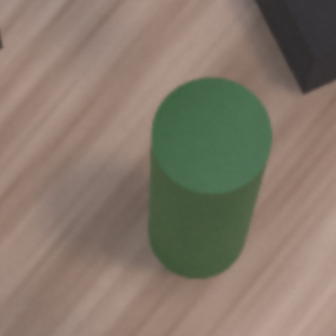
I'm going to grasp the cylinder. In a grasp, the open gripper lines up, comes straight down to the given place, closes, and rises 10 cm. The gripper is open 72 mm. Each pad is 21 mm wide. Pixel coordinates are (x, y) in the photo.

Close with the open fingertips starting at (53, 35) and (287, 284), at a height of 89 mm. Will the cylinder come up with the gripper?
No
